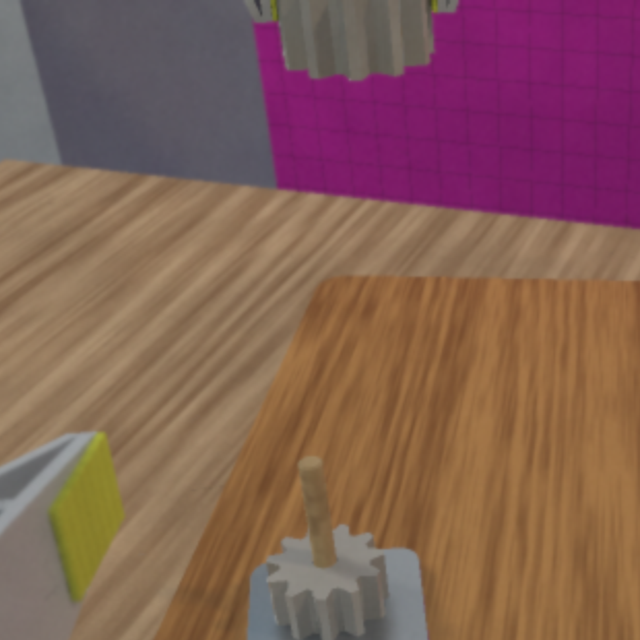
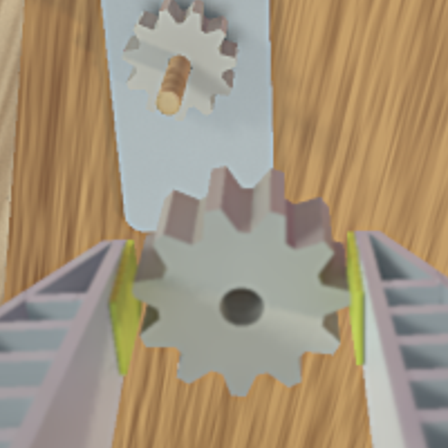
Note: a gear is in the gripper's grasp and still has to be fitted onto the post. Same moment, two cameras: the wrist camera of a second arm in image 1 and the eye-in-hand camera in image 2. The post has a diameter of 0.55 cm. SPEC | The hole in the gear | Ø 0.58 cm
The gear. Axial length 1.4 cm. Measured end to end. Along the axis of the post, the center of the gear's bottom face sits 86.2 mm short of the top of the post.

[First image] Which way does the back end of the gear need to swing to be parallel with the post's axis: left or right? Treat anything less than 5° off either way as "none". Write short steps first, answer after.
Leading end at (359, 56)
10 mm back along its center line: (353, 1)
If it were straight, that would be at (353, 0)
The difference has a component of 0.2 px left
At about 5.52 px/mm, that's 0.2 / 5.52 = 0.0 mm
Its back end leans asin(0.0 / 10) = 0° that way
Answer: none
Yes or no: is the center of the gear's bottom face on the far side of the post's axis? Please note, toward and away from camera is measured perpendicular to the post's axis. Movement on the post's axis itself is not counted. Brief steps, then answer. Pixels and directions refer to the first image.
The first image: leading end at (359, 56), post at (310, 461)
The second image: leading end at (245, 257), post at (168, 104)
Let g be the gap along the axis, d the offset away from the first image's camera, and s the offset to the right in the first image
s ≈ 19.9 mm
In the first image it looks 73.7 mm out along the axis: 0.83 g + 0.56 d - 0.02 s = 73.7
In the second image it looks 17.0 mm out along the axis: 0.33 g - 0.87 d - 0.36 s = 17.0
Solving: g = 86.0 mm, d = 4.8 mm
Answer: Yes
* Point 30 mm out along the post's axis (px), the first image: (292, 344)
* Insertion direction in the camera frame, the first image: [0.01, 0.81, 0.59]
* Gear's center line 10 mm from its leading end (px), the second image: (242, 292)
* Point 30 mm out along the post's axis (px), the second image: (153, 153)
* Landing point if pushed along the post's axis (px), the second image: (255, 76)
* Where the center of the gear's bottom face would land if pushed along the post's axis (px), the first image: (396, 438)
